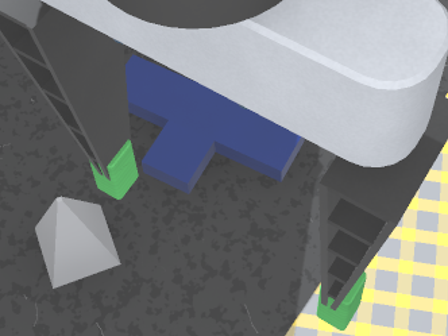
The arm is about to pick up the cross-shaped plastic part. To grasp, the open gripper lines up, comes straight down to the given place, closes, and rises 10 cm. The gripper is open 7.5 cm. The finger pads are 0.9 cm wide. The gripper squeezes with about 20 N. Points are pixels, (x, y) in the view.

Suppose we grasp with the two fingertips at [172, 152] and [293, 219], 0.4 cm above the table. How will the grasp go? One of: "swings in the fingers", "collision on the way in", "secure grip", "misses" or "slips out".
collision on the way in
